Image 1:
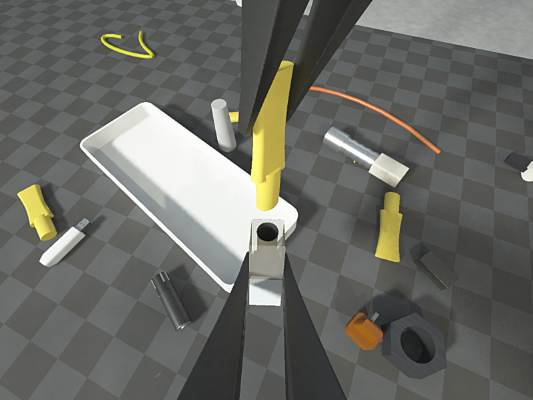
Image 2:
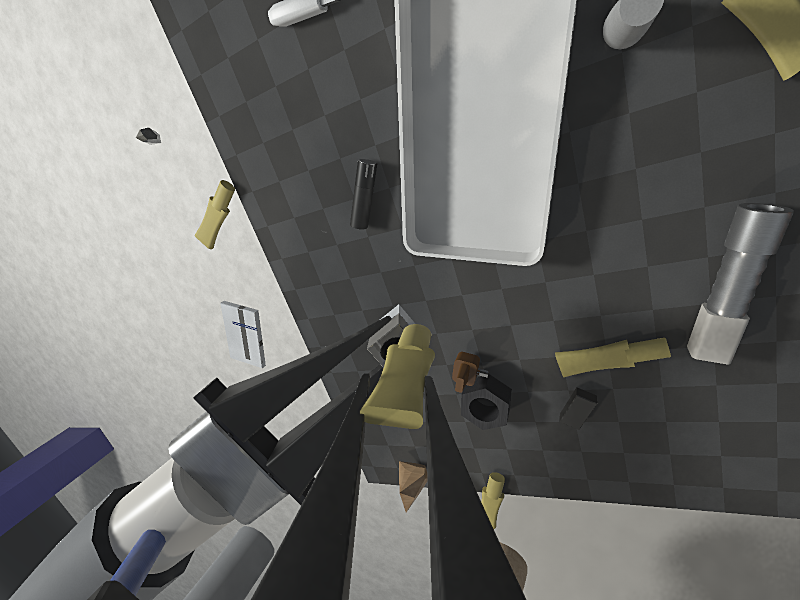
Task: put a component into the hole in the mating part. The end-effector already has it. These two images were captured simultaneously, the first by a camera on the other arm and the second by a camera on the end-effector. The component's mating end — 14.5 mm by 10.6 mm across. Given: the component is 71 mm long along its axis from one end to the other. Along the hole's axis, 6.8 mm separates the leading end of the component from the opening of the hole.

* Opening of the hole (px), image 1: (267, 231)
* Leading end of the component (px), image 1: (267, 203)
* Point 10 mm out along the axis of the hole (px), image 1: (268, 216)
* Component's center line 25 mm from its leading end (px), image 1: (268, 167)
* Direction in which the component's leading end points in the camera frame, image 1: [-0.02, 0.70, 0.72]
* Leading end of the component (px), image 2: (417, 333)
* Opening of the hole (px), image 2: (393, 349)
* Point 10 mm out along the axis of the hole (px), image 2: (393, 355)
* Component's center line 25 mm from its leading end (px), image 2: (410, 355)
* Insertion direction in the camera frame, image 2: [0.00, -0.20, 0.98]
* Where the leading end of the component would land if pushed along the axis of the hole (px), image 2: (416, 329)
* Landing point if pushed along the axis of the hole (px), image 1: (267, 212)

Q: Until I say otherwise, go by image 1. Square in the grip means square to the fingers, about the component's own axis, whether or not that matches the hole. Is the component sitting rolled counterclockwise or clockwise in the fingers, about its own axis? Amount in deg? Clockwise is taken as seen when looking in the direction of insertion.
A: 1 degree counterclockwise

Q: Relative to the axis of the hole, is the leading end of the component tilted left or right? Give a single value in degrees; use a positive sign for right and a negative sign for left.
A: 0

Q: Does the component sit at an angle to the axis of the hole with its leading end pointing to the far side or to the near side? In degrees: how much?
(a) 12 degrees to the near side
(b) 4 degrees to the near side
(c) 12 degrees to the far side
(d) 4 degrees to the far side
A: c

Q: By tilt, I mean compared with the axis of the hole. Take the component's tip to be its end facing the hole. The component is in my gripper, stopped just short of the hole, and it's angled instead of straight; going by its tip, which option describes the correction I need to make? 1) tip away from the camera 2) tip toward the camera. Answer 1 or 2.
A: 2

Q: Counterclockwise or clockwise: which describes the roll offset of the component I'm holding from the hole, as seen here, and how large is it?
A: Clockwise, 42°.

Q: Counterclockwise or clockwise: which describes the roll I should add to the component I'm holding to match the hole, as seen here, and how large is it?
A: Counterclockwise, 42°.

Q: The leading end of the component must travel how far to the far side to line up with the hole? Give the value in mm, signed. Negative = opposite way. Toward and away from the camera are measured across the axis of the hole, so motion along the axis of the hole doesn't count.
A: -16

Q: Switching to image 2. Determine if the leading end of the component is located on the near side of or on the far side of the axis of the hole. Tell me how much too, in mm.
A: 10 mm to the near side

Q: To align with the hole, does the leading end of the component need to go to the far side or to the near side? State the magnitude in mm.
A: 10 mm to the far side

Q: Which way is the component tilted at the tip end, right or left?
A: Right

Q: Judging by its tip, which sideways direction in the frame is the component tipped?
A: Right
